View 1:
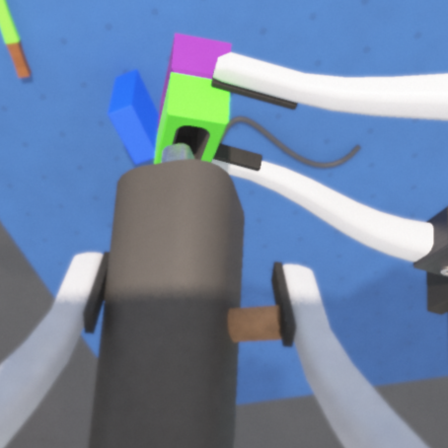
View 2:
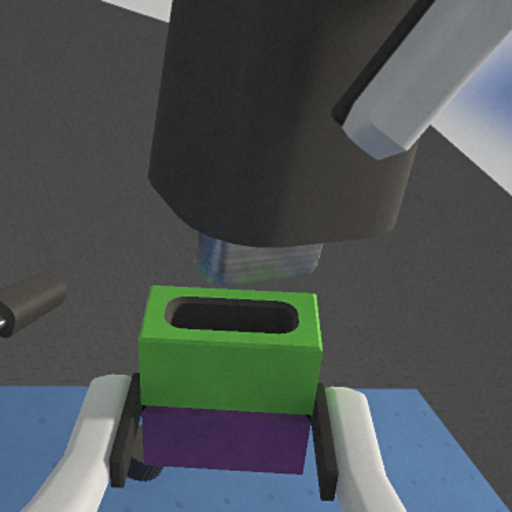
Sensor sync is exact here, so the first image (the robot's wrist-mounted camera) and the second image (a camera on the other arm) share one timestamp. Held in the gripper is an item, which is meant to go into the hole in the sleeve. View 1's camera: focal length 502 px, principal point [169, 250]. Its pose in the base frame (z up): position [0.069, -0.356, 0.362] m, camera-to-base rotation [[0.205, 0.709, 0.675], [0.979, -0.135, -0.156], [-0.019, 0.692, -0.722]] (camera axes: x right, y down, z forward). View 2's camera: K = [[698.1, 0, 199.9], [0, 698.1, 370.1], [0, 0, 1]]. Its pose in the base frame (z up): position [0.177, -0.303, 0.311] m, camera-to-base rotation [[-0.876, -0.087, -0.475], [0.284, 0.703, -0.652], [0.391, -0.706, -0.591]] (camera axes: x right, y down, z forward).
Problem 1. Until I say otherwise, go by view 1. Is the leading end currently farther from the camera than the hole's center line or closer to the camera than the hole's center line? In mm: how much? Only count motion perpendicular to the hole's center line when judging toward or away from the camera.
closer, 2.8 mm
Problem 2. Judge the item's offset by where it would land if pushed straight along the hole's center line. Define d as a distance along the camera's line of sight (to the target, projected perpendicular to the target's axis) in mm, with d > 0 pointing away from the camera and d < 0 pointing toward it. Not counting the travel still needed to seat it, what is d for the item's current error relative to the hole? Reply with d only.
-2.8
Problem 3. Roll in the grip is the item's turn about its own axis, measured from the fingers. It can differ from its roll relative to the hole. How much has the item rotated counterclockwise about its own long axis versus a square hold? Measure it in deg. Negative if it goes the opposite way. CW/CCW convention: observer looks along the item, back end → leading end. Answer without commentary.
+18
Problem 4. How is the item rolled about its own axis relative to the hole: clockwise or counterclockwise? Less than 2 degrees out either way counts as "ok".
counterclockwise
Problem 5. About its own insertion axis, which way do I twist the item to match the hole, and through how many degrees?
Clockwise, through 28 degrees.
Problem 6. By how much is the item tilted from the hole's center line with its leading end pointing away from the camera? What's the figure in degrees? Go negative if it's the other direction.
+7
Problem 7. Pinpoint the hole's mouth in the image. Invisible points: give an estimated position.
[187, 150]
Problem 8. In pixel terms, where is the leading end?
[185, 168]
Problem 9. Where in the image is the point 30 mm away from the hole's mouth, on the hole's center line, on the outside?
[178, 272]
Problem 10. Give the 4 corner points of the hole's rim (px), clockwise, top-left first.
[180, 125], [209, 130], [193, 171], [168, 167]
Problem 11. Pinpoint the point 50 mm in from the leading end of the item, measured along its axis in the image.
[167, 400]
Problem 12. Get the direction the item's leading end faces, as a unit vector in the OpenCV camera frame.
[0.07, -0.85, 0.52]
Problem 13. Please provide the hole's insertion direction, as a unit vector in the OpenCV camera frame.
[0.08, -0.91, 0.41]
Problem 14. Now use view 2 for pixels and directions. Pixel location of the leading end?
[255, 267]
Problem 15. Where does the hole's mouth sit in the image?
[231, 314]
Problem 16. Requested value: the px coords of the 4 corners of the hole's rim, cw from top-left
[172, 298], [292, 304], [294, 331], [167, 325]
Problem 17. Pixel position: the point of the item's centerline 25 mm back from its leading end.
[300, 57]
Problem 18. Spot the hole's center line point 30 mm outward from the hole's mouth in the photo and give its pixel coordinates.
[245, 74]
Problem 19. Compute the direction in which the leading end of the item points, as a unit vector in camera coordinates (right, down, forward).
[-0.13, 0.78, 0.61]
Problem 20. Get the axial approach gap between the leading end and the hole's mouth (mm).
6.8 mm
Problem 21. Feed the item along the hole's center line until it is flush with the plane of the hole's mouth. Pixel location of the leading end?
[252, 312]
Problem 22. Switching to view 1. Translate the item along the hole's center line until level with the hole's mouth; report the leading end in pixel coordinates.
[187, 142]
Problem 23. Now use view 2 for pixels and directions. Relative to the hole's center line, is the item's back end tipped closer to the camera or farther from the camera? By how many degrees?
farther, 1 degree
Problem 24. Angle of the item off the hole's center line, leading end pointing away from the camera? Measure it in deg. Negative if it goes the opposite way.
-1
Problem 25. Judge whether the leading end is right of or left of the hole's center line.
right
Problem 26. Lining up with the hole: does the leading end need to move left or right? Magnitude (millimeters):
left, 2.7 mm
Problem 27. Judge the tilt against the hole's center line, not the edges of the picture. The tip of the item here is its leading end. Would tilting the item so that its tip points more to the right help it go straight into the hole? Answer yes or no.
yes
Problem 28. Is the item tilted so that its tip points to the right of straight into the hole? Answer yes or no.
no
